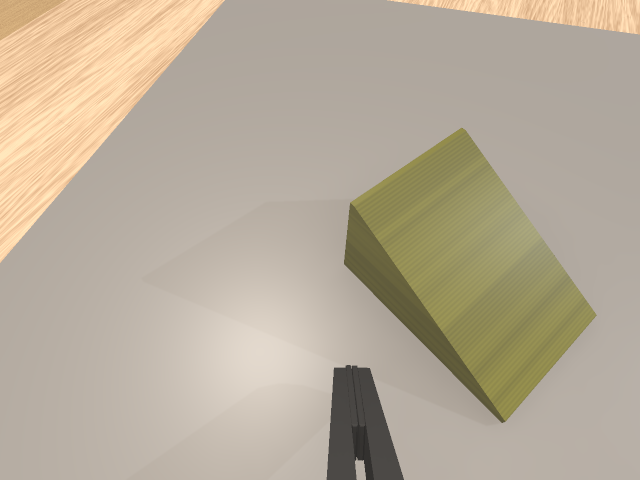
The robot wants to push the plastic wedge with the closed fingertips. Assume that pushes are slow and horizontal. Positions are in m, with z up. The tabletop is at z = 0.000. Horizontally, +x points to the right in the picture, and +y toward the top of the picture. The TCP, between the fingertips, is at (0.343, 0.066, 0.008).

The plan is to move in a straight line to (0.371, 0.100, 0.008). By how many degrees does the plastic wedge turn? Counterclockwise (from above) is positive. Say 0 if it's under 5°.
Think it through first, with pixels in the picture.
The push goes from (350, 380) to (419, 289).
In the picture, it goes mostly up.
The center of mass is at (450, 253). Projected to the push's height, it's at (445, 261).
The push's line passes through the center of mass.
Pushing up, through the center of mass, slides it with almost no turn.
Answer: 0

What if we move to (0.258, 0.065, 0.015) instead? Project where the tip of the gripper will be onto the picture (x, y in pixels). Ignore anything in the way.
(82, 377)

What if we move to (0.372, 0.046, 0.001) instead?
(442, 449)

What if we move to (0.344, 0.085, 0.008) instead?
(351, 325)

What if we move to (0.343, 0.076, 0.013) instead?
(350, 347)
